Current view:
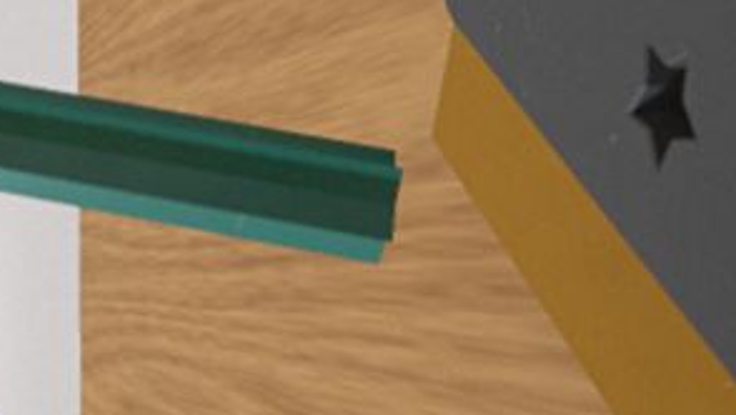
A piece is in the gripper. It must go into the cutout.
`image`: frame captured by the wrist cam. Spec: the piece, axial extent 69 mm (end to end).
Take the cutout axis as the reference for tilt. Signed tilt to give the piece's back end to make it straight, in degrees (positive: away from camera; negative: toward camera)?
-10°

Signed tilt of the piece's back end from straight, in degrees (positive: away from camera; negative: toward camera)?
+10°

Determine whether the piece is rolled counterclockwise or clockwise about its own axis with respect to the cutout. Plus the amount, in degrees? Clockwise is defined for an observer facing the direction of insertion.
clockwise, 3°

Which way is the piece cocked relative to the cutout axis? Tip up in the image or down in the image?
down
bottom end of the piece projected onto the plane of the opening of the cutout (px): [627, 211]
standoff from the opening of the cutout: 15.1 mm
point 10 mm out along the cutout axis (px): [497, 100]
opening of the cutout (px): [661, 104]

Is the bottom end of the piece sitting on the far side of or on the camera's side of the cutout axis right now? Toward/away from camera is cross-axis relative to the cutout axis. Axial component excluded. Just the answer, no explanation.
far side

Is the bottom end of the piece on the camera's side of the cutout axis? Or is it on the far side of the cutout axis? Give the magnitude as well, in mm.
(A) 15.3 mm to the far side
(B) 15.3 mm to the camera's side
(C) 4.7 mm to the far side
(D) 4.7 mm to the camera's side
C
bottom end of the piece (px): [390, 206]
